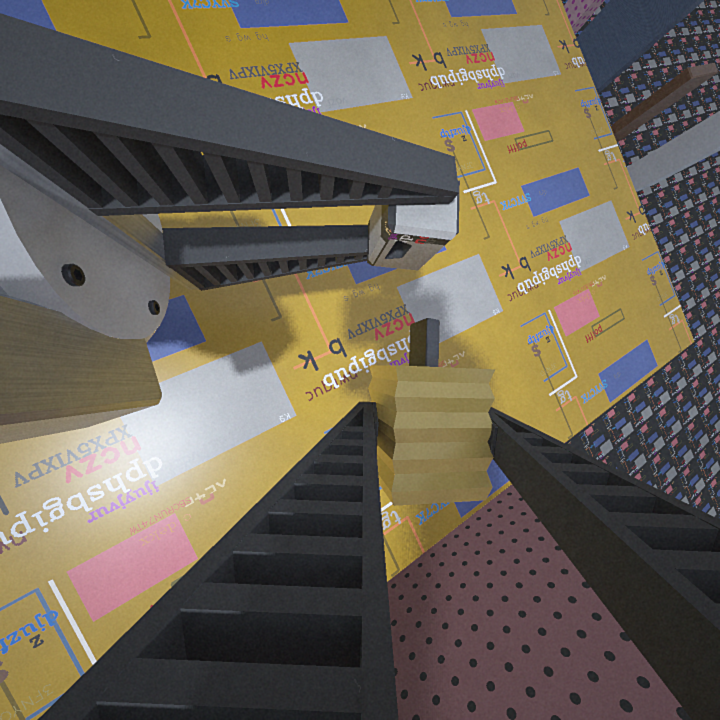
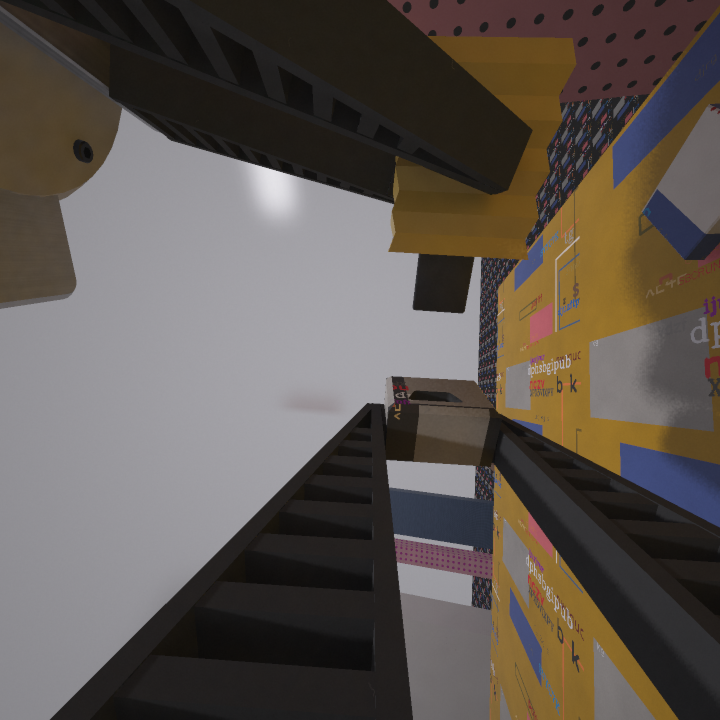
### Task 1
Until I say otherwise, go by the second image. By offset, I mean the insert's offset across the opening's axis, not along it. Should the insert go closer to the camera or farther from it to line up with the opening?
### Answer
Closer
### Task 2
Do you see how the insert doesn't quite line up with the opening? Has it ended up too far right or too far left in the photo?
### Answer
It's ended up too far left.
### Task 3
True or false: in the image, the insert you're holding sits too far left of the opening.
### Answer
True
